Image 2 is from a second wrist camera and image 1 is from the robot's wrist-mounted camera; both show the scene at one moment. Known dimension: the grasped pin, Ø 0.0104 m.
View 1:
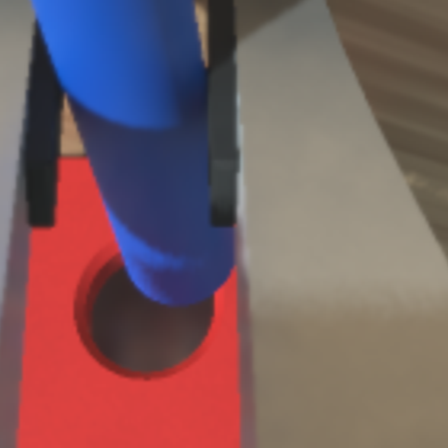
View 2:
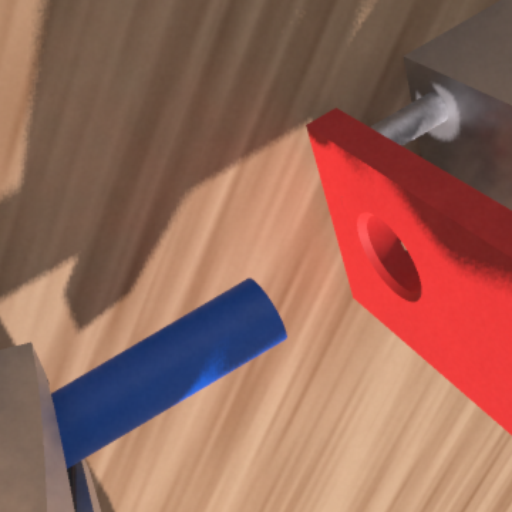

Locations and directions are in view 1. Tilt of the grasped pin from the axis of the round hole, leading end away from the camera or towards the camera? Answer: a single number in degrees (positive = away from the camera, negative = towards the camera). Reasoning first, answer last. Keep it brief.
If it were straight, the grasped pin would be seen about 19° from end-on
It's seen about 19° from end-on
Its rear end leans 19 - 19 = 0°
Answer: 0
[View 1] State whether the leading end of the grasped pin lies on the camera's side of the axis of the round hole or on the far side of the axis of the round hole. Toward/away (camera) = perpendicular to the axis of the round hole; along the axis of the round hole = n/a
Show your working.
View 1: leading end at (180,249), round hole at (148,303)
View 2: leading end at (266,308), round hole at (388,257)
Let g be the gap along the axis, d the offset away from view 1's camera, and s the offset to the right in view 1
s ≈ 4.4 mm
In view 1 it looks 3.5 mm out along the axis: 0.31 g + 0.95 d - 0.04 s = 3.5
In view 2 it looks 18.0 mm out along the axis: 0.94 g + 0.31 d - 0.16 s = 18.0
Solving: g = 20.9 mm, d = -2.9 mm
Answer: Camera's side
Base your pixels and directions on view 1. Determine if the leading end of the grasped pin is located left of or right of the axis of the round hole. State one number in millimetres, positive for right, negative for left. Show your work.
Leading end at (180,249), round hole at (148,303)
Gap along the axis ≈ 21.0 mm
Pushed straight in, it lands at (198,316)
Its miss has a component of 43.7 px right
Scale that way ≈ 9.83 px/mm
Offset = 43.7 / 9.83 = 4.4 mm
Answer: 4.4
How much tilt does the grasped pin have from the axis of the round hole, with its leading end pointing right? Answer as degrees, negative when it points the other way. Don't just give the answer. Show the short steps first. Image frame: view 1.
Leading end at (180,249)
30 mm back along its center line: (146,122)
If it were straight, that would be at (146,122)
The difference has a component of 0.0 px left
At about 13.01 px/mm, that's 0.0 / 13.01 = 0.0 mm
Its rear end leans asin(0.0 / 30) = 0° that way
Answer: 0
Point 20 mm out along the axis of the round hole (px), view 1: (126,238)
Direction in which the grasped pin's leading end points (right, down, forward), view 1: [0.05, 0.54, 0.84]
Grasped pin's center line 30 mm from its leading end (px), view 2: (87,414)
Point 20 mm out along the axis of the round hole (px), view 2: (275,324)
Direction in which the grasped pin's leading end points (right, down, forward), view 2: [0.86, -0.50, 0.05]
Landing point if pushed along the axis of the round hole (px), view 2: (389,236)
